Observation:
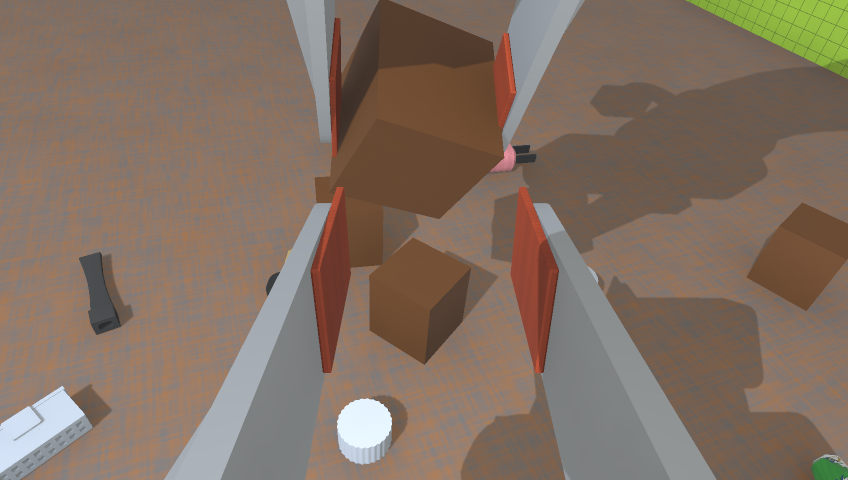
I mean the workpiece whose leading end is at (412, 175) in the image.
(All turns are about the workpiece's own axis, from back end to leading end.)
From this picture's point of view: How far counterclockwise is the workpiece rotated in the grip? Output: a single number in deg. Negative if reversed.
-20

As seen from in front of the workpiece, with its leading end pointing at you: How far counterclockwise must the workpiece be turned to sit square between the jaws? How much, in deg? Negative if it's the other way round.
20

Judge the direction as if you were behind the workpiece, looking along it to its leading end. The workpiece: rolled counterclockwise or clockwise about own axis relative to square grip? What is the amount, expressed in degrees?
counterclockwise, 20°

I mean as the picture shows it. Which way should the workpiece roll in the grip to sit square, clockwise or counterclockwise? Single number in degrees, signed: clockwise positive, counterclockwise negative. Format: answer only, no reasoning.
-20
